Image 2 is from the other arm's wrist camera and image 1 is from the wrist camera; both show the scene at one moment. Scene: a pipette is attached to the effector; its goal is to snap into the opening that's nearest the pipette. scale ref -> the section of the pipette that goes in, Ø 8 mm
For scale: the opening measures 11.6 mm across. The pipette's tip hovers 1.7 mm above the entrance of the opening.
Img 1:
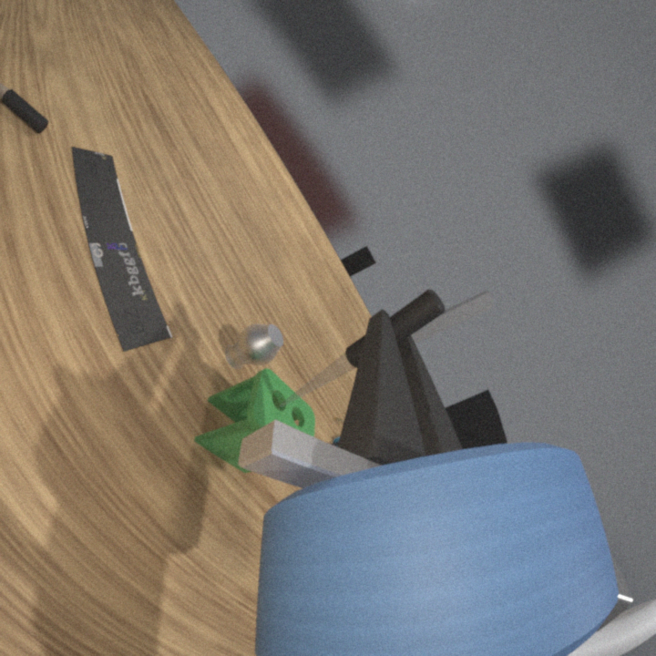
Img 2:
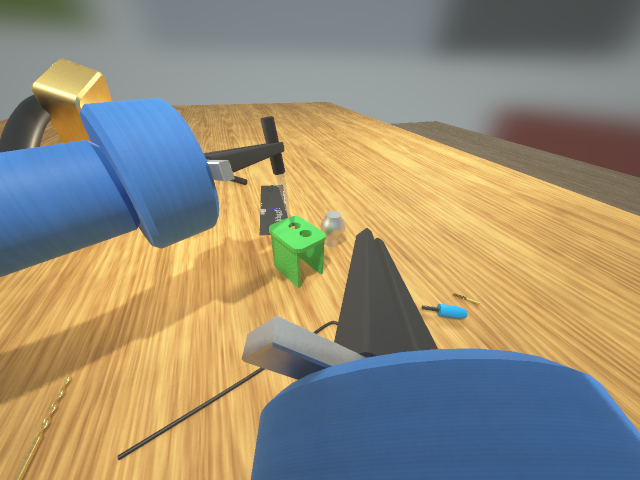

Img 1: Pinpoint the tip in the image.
(280, 405)

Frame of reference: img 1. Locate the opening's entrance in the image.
(279, 400)

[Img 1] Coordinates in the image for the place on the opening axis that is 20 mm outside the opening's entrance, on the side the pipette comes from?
(311, 387)

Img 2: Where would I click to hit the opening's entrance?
(294, 225)

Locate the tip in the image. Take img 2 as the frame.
(291, 225)

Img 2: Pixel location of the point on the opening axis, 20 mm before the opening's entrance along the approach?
(293, 206)

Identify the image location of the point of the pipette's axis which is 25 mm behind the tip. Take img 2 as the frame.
(285, 200)

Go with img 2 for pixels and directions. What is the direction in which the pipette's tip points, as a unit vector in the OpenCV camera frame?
[0.15, 0.88, 0.46]

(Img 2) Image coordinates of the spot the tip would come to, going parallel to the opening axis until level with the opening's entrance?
(291, 227)

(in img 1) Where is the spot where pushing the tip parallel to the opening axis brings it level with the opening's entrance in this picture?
(278, 406)

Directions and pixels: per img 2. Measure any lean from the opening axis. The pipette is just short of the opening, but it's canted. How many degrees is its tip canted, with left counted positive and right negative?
-9°

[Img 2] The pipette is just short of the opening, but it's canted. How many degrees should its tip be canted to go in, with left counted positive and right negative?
+9°

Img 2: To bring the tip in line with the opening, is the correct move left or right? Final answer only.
Right

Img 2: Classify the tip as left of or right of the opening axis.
Left

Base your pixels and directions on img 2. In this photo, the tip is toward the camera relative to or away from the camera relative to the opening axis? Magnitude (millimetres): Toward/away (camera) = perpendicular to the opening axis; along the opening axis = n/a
2 mm toward

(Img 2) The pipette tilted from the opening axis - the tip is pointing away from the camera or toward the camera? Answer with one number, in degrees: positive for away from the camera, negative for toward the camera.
-10

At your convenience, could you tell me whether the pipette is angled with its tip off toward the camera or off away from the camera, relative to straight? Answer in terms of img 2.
Toward

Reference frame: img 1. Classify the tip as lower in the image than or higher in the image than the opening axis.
Lower

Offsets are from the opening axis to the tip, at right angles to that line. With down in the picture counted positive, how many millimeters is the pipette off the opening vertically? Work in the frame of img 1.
3 mm
